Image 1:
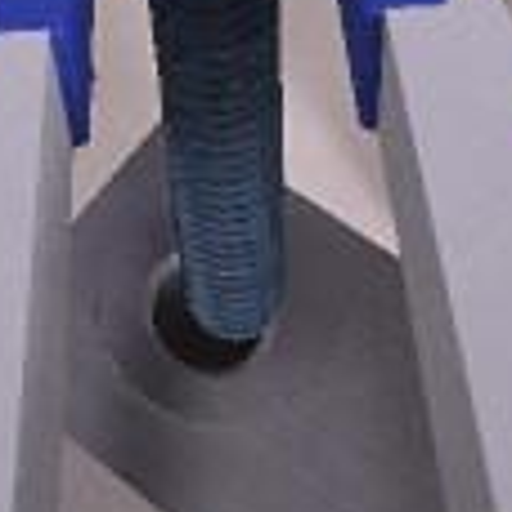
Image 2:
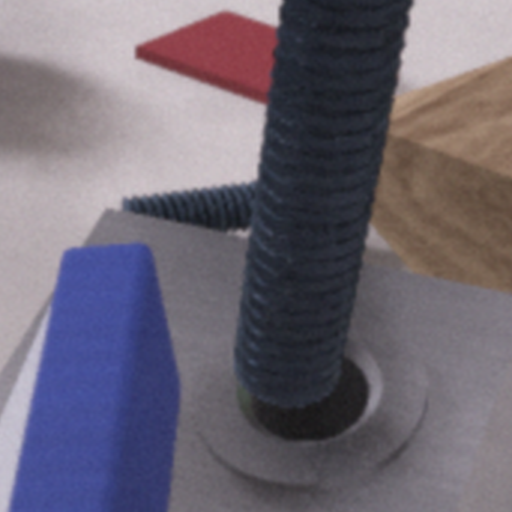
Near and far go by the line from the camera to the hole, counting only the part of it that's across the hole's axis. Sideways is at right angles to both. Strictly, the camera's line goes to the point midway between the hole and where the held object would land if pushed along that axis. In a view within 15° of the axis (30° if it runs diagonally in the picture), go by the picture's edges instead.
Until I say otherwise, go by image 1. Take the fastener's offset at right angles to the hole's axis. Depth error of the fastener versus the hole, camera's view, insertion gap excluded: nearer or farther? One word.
farther
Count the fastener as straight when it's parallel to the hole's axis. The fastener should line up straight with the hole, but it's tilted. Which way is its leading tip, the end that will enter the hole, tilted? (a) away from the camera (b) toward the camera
a
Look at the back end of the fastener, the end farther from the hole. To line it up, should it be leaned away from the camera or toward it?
Away
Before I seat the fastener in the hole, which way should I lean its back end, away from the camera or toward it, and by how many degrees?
Away from the camera, by 5 degrees.
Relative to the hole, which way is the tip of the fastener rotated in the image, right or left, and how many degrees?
Right, 11 degrees
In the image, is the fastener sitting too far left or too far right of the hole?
Right
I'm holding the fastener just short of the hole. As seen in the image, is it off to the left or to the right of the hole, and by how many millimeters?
To the right, 2.1 mm
